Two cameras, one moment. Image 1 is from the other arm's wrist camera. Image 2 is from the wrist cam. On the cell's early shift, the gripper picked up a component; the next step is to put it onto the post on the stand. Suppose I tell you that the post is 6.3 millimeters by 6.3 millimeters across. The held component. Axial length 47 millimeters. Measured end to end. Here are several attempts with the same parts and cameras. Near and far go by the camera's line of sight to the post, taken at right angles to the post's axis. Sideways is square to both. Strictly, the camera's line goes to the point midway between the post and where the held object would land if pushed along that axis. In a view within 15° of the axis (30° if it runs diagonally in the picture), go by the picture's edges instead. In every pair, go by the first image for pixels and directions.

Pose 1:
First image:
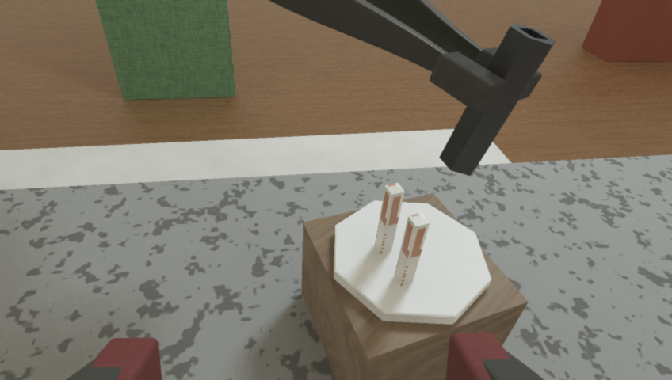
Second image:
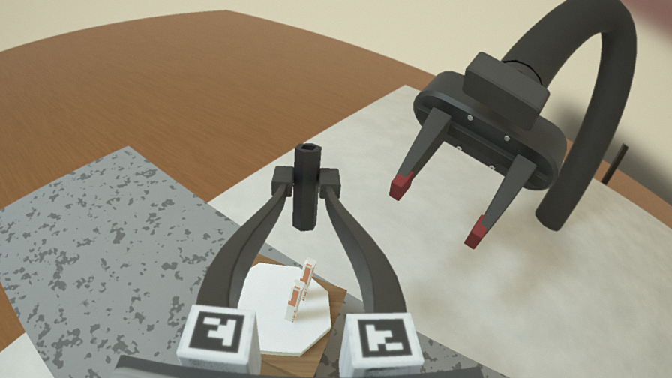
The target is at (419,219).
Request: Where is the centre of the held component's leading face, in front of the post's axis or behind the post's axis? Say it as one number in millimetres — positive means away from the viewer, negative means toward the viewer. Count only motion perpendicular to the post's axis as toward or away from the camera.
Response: 5.1
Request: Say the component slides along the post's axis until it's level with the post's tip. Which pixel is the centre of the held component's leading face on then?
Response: (440,216)

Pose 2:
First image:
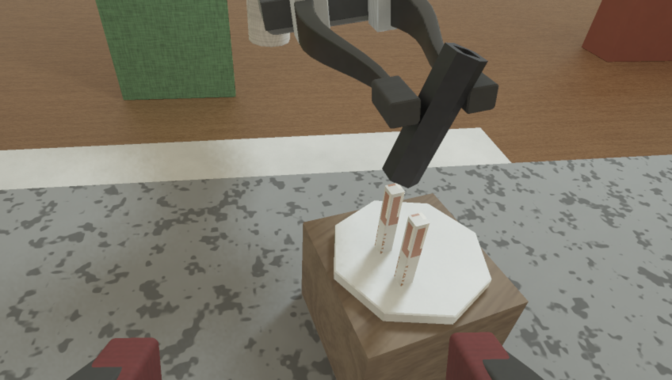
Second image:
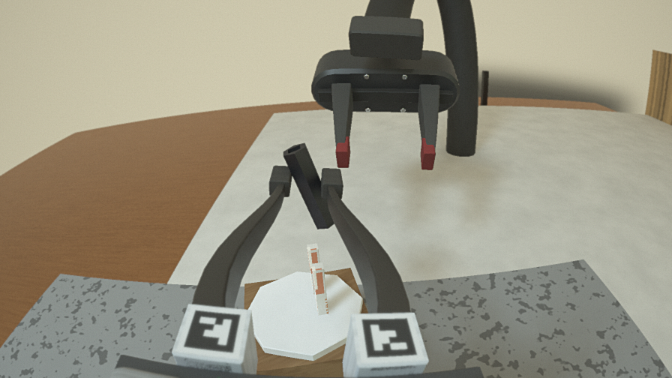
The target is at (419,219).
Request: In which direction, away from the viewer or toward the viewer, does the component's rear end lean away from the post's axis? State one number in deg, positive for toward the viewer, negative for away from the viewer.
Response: -9
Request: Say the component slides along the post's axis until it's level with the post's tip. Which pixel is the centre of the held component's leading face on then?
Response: (391,215)

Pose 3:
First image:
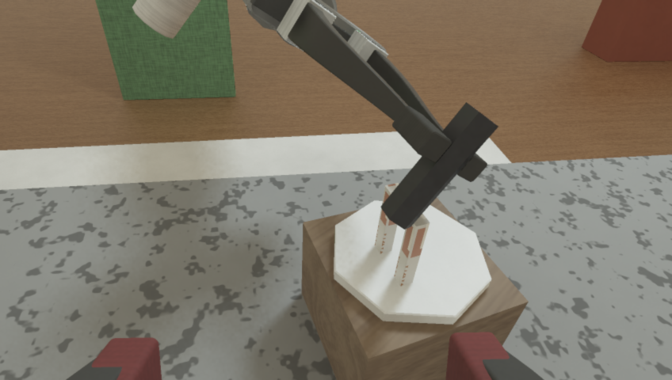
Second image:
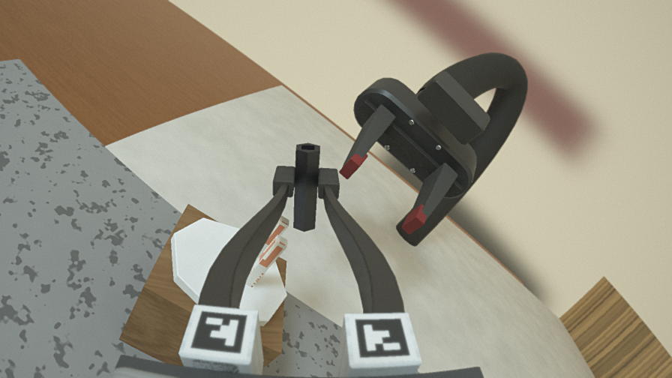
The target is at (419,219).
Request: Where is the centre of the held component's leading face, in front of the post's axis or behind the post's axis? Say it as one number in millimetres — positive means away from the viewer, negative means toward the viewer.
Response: -6.7
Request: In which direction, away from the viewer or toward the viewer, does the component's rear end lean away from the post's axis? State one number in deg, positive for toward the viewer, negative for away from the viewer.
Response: -22
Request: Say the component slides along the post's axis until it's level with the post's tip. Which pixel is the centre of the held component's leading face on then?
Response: (393,225)
